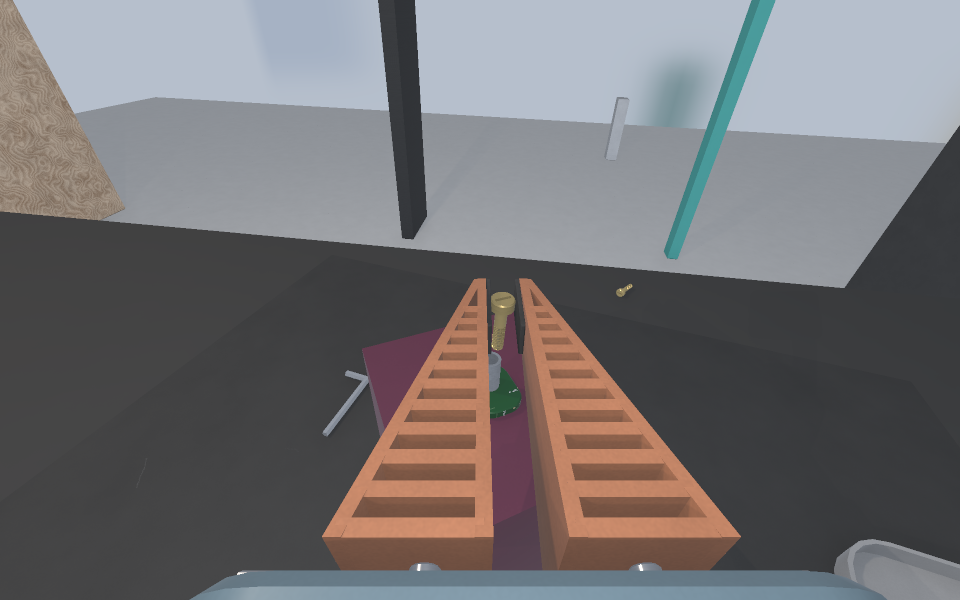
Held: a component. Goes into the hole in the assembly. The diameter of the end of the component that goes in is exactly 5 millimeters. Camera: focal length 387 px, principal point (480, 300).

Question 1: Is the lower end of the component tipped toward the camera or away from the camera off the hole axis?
Away

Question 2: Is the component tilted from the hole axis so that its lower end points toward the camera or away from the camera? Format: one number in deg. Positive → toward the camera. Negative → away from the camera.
-2

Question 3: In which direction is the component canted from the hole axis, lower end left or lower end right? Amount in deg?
2° left

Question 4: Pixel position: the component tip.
(497, 346)

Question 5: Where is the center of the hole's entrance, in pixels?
(490, 358)

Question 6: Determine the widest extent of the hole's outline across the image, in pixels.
15

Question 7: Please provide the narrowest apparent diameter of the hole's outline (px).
11

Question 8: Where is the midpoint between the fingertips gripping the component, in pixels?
(501, 292)

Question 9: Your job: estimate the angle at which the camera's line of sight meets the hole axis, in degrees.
45

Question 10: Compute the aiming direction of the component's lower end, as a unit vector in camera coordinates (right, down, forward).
[-0.06, 0.78, 0.62]

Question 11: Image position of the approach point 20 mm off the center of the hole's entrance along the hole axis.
(492, 322)

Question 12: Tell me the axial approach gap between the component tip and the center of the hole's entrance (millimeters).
7.1

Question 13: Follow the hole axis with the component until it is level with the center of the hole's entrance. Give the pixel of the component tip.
(496, 358)
